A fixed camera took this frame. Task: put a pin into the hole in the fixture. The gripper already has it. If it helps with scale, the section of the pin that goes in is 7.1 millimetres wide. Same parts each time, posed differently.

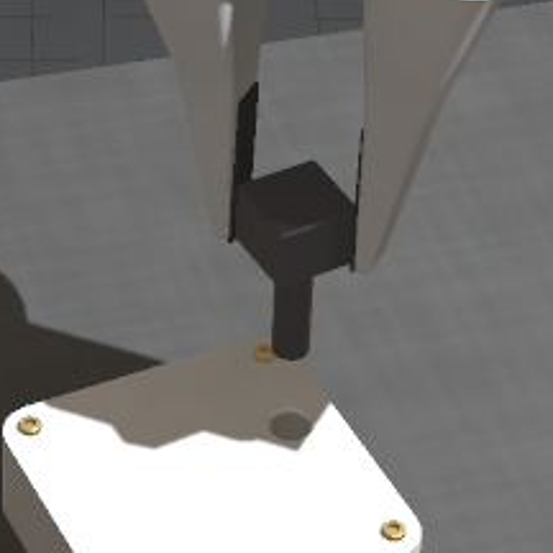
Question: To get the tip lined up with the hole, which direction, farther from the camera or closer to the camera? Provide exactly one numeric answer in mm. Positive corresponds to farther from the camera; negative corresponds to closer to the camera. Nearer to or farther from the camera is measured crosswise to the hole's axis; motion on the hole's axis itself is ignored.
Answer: +2.2
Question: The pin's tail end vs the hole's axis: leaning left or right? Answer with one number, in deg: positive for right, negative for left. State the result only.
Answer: 0
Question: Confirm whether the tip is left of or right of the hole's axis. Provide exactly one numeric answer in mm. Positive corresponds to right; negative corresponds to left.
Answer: -0.7
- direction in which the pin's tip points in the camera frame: [-0.02, 0.86, 0.50]

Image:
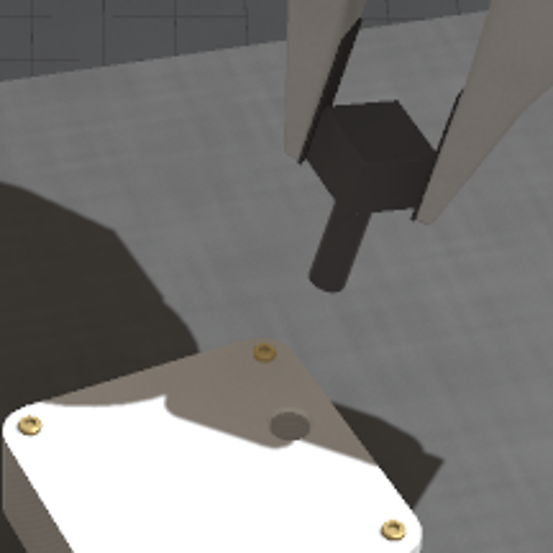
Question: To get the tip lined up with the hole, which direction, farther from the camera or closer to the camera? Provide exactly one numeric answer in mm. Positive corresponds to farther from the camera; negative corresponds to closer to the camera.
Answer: -6.6
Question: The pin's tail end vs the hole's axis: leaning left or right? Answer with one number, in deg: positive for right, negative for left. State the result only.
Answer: +13
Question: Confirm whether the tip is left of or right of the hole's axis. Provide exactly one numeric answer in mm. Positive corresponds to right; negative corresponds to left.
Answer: +5.3
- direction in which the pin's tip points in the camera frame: [-0.25, 0.84, 0.47]

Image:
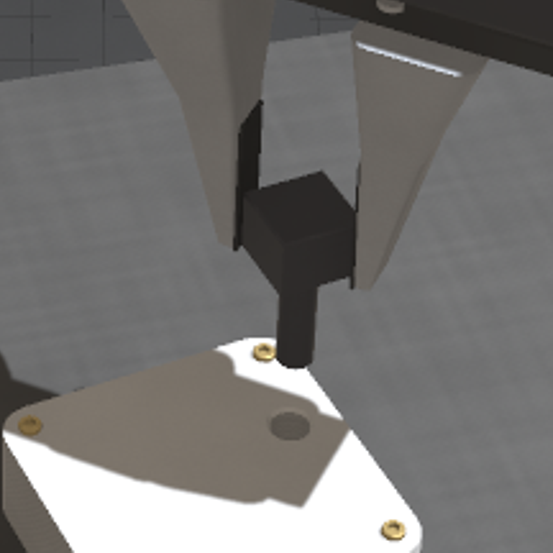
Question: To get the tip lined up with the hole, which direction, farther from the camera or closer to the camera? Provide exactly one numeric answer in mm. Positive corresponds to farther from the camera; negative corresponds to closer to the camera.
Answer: +0.2
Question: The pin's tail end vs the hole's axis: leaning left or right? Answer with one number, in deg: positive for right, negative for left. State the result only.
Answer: 0
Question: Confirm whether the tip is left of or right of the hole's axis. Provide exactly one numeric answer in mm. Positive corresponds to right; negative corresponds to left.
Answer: +0.1
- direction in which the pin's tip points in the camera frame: [-0.02, 0.86, 0.50]

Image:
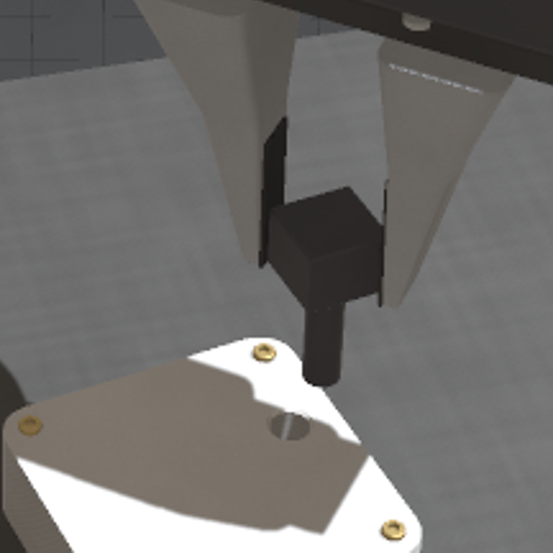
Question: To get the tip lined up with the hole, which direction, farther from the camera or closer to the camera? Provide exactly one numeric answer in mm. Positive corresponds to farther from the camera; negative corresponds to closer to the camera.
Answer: +5.9
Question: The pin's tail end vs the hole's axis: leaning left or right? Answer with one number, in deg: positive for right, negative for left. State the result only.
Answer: 0
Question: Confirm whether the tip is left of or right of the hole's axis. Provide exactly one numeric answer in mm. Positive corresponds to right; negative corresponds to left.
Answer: +5.2
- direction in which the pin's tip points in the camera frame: [-0.02, 0.87, 0.49]
